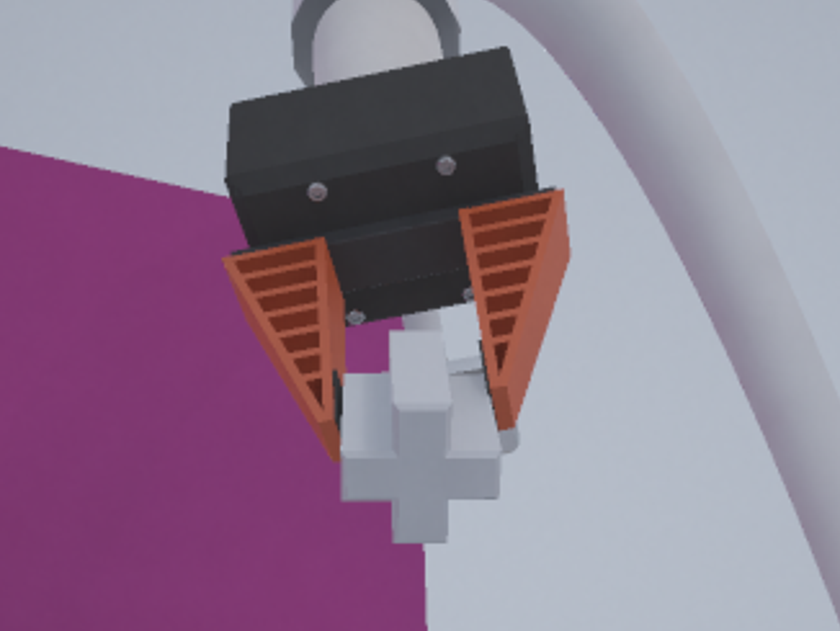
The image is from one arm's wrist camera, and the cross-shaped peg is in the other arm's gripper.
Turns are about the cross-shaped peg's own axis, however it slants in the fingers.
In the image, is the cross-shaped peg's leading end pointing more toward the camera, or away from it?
toward

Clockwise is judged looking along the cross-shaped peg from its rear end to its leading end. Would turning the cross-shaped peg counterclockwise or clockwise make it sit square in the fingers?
clockwise
